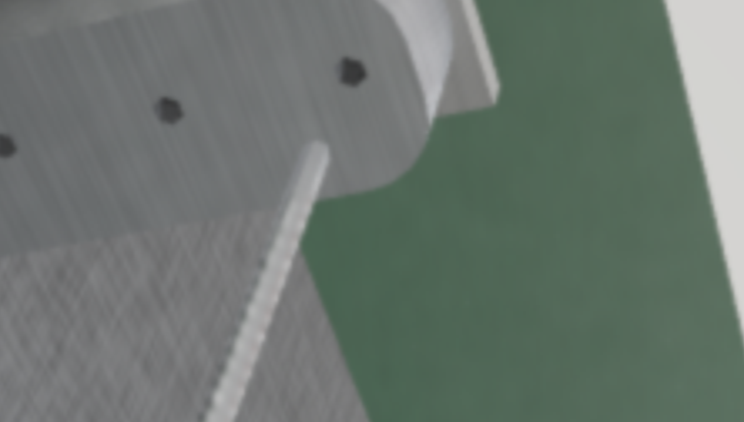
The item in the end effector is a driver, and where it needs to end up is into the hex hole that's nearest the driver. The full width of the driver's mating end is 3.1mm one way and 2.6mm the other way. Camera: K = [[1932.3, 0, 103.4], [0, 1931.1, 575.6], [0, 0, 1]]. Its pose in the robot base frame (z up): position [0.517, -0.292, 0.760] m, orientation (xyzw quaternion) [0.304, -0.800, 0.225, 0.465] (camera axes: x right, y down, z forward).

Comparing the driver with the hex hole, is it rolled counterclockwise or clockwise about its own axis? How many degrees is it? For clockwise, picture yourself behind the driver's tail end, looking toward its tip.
Can't tell exactly from this view: probably between 21° clockwise and 12° counterclockwise. A closer look or another angle would help.

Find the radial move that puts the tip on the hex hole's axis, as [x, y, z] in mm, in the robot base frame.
[0.1, 0.0, 0.7]

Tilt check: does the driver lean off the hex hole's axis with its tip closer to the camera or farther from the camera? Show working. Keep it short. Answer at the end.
If it were straight, the driver would be seen about 36° from end-on
It's seen about 32° from end-on
Its tail end leans 36 - 32 = 4° closer to the camera, so its tip points farther from the camera
Answer: Farther

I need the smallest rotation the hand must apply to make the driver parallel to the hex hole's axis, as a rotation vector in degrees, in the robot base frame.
[-2, 0, 4]
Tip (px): (316, 151)
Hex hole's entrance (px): (350, 72)
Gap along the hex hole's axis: 14.9 mm
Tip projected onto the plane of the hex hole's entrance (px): (344, 74)
